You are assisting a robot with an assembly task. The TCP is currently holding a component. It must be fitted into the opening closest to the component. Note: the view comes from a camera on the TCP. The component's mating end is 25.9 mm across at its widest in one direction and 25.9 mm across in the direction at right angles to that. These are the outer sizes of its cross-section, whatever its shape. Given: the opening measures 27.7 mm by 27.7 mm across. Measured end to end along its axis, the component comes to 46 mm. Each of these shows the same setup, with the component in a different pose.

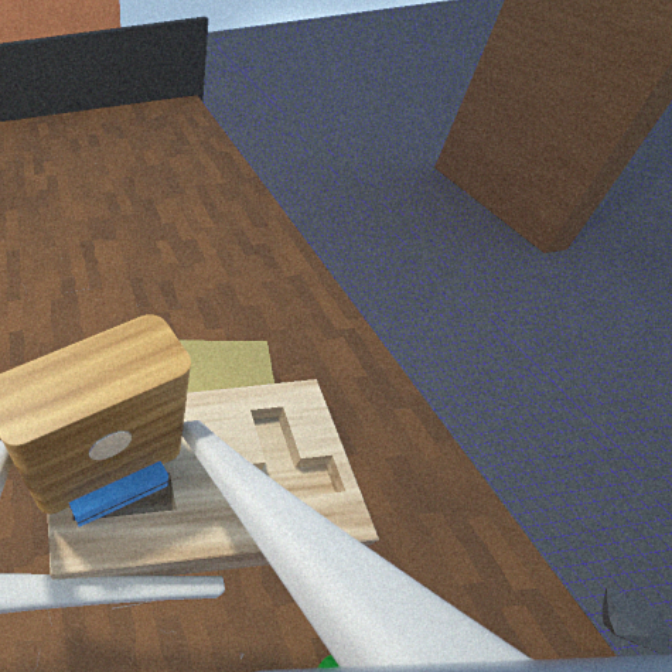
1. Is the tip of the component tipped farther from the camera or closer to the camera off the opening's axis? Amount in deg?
0°

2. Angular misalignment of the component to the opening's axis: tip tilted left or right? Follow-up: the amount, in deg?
right, 3°

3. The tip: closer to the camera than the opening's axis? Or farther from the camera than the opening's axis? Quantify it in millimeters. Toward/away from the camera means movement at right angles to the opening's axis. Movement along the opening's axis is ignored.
0 mm

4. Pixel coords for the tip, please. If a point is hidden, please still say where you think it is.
(104, 467)

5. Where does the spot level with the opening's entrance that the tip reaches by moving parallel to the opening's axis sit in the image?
(104, 468)

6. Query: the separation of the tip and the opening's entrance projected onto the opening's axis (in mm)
1 mm

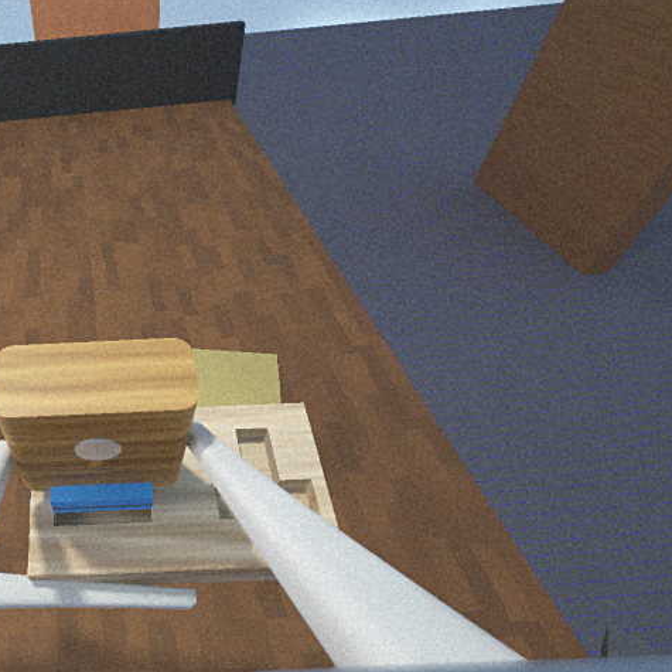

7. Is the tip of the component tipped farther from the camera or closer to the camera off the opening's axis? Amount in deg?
0°

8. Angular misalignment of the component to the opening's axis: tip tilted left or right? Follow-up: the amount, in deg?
0°

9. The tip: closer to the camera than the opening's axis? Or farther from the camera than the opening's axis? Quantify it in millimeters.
0 mm

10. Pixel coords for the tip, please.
(101, 467)

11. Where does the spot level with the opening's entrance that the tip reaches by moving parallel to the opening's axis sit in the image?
(102, 476)

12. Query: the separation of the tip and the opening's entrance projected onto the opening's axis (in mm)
7 mm

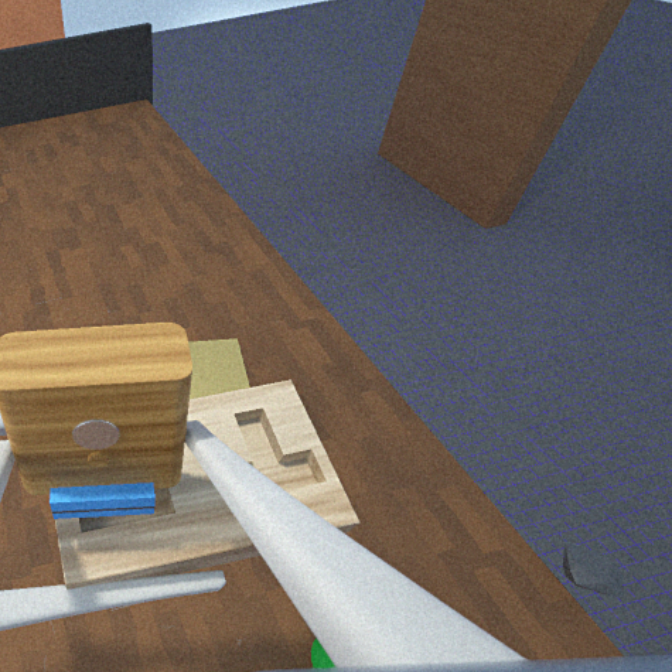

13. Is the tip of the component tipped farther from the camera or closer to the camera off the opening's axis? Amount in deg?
closer, 10°

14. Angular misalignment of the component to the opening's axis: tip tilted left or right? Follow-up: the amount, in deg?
right, 1°

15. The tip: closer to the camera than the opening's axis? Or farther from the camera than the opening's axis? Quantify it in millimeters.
closer, 4 mm

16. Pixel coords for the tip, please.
(102, 476)

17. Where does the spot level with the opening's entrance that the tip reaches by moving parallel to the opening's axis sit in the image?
(103, 492)

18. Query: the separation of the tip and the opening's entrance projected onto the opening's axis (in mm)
12 mm

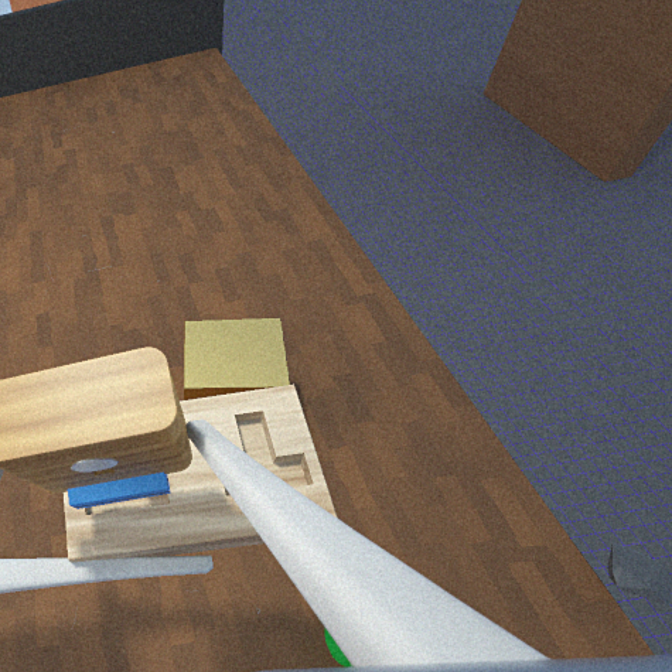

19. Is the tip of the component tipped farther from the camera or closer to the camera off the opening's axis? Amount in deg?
farther, 5°

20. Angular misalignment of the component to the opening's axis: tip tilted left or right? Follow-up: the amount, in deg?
right, 9°

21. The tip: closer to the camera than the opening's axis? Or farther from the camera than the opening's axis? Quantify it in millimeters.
closer, 6 mm

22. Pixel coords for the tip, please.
(117, 456)

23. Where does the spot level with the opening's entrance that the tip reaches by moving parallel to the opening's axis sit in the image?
(125, 486)

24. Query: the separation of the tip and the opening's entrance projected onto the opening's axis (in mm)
29 mm

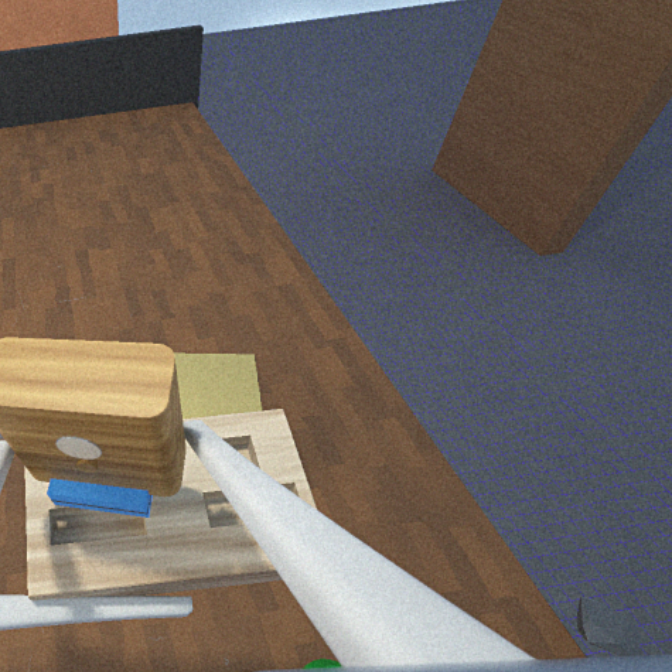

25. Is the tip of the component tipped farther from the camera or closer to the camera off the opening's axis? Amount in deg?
closer, 2°

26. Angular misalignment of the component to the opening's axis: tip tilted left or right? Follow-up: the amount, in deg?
right, 9°

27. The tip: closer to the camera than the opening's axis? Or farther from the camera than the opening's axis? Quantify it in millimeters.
farther, 2 mm

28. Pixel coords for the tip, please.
(111, 468)

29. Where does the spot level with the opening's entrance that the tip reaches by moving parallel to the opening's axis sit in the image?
(111, 486)

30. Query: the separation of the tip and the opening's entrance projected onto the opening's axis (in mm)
13 mm

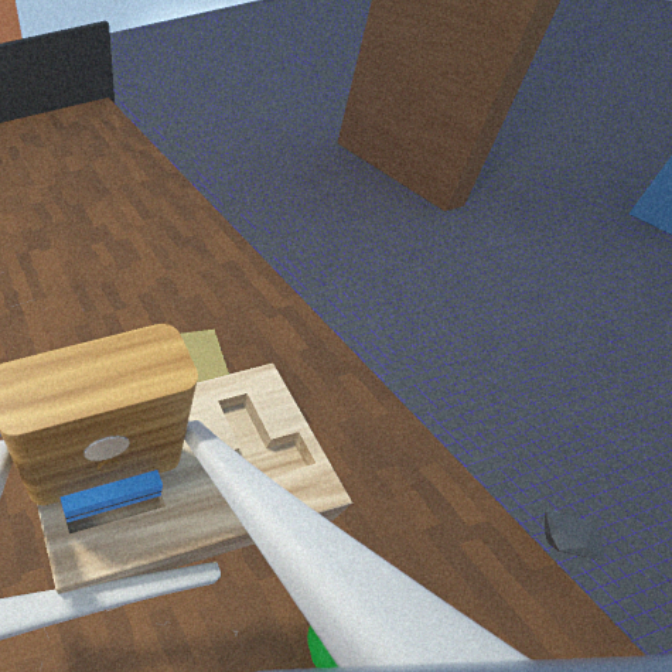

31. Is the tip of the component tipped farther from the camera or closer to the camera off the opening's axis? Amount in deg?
0°

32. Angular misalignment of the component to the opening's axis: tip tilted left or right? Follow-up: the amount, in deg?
0°

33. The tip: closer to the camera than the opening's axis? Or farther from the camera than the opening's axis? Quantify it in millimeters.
0 mm

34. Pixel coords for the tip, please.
(101, 467)

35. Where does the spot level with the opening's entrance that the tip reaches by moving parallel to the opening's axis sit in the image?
(102, 475)

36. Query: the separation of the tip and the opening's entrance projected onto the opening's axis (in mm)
6 mm

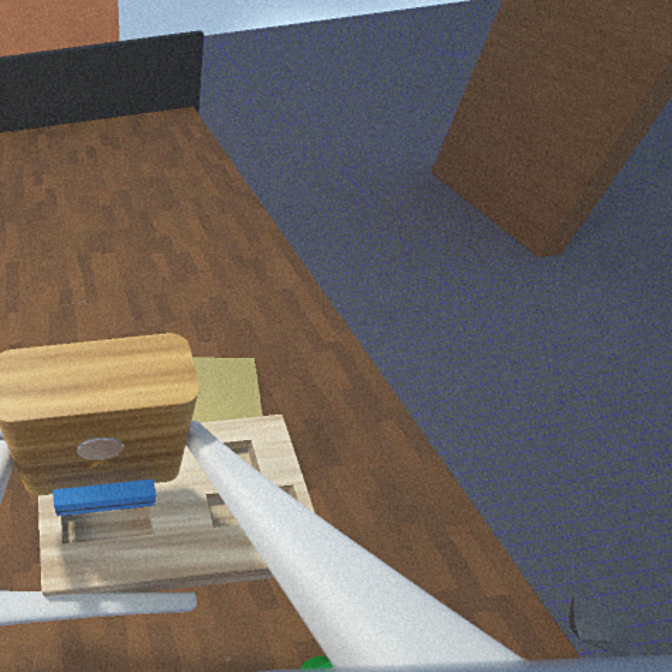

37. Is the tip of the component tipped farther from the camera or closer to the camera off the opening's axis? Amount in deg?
0°

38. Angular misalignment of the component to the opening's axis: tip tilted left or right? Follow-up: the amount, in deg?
0°

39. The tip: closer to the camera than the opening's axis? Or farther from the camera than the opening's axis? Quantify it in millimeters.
0 mm

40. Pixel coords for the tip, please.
(101, 467)

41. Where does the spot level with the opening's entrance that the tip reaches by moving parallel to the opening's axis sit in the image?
(103, 495)

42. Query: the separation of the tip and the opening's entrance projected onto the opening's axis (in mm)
22 mm

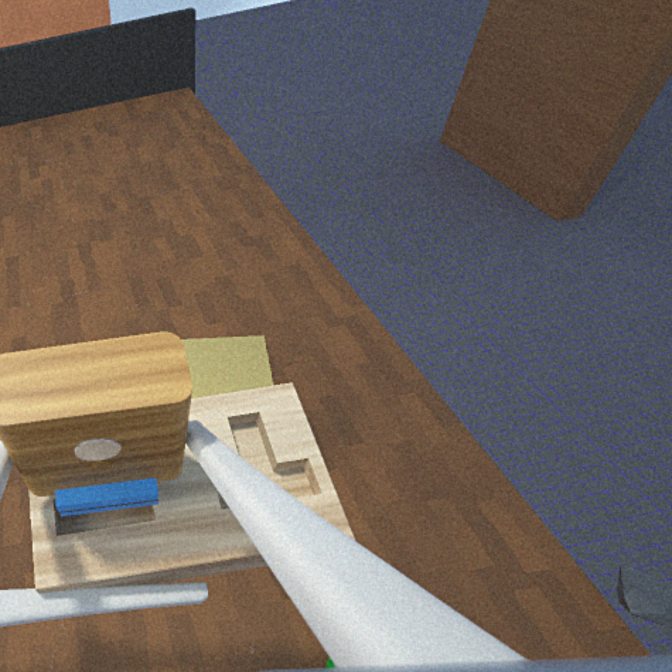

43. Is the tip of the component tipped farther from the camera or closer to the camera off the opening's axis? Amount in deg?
0°

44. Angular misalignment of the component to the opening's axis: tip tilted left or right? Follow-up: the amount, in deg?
0°

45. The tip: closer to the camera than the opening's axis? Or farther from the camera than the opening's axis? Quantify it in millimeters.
farther, 1 mm

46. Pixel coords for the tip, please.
(104, 467)

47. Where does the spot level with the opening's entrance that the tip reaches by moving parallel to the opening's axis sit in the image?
(106, 475)

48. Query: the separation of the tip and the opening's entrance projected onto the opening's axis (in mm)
6 mm
